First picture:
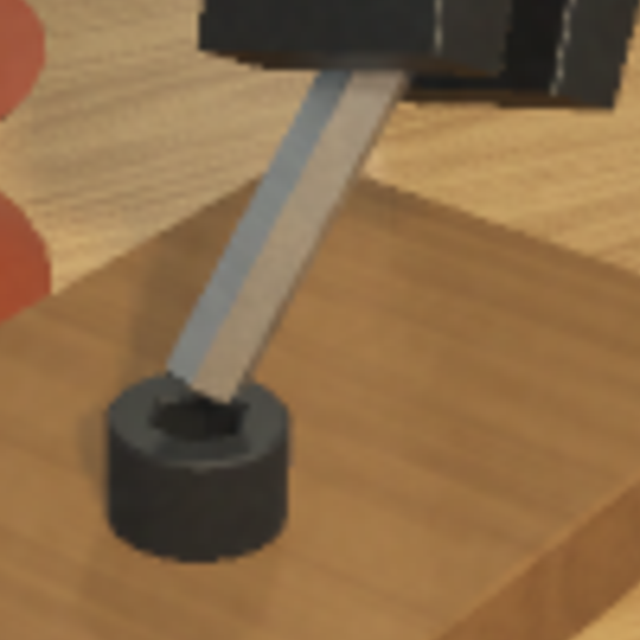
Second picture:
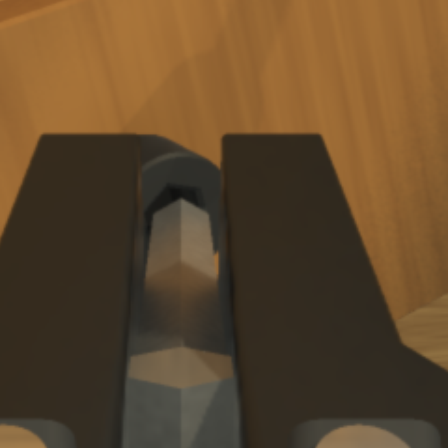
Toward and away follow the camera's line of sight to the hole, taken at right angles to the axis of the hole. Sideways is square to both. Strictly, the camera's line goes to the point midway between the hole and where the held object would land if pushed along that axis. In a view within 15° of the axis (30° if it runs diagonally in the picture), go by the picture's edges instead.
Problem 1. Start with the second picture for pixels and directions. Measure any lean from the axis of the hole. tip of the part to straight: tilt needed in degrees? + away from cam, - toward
-26°
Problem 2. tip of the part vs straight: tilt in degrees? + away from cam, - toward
+26°
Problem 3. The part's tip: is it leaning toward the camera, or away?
away
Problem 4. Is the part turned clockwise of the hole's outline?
Yes.
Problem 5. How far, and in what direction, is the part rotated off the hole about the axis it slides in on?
16 degrees clockwise
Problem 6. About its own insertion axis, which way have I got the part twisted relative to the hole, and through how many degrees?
Clockwise, through 16 degrees.
